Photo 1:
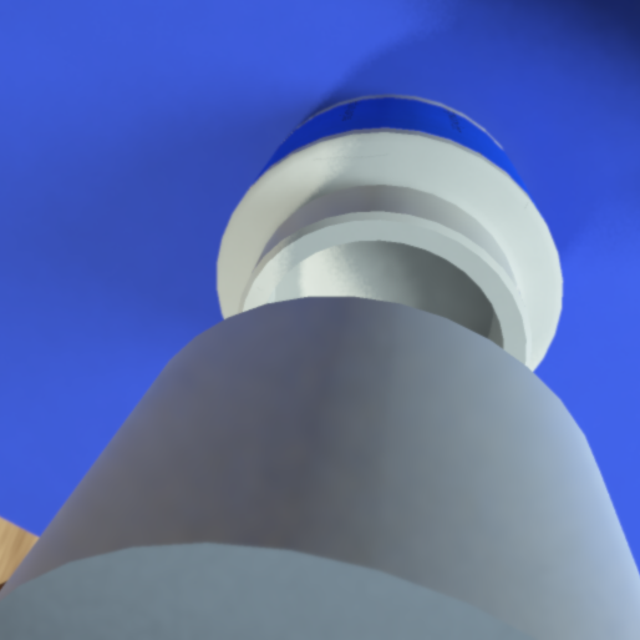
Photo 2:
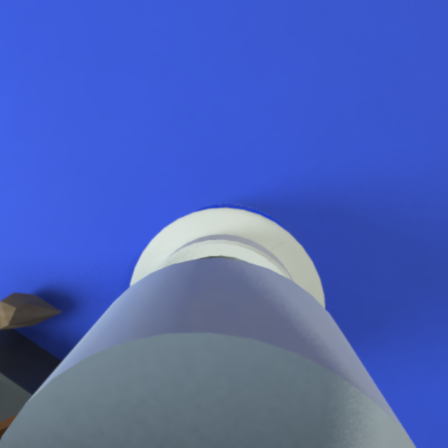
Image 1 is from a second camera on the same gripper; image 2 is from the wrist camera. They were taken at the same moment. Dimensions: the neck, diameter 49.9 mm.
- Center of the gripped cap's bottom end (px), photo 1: x=352, y=507
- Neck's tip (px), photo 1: x=377, y=350
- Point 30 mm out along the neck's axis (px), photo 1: x=367, y=501
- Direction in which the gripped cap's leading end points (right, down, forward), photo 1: [0.19, -0.29, 0.94]
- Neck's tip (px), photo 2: x=220, y=326
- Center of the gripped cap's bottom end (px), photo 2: x=217, y=394
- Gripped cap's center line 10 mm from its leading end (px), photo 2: x=214, y=433
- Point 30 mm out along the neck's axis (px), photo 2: x=209, y=384
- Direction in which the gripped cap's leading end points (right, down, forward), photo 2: [0.09, -0.04, 1.00]
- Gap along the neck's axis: 31.8 mm
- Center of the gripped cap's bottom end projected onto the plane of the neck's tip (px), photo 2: x=225, y=329
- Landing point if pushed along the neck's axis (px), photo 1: x=367, y=344
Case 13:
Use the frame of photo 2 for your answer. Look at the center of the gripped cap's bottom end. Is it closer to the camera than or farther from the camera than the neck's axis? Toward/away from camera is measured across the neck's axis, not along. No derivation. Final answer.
Farther
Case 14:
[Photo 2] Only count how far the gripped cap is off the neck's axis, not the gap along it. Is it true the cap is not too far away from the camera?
No
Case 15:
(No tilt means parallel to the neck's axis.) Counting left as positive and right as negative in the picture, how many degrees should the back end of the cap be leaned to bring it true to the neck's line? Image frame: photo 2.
2.4°
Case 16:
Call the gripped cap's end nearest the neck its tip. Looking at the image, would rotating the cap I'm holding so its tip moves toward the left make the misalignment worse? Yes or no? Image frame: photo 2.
Yes
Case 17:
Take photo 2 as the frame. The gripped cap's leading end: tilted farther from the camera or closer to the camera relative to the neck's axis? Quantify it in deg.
3.7° closer
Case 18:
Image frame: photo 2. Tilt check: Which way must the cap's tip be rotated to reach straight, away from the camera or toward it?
The tip must be rotated 3.7° away from the camera.
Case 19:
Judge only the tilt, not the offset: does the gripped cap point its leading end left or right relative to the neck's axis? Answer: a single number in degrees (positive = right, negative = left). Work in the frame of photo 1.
2.2
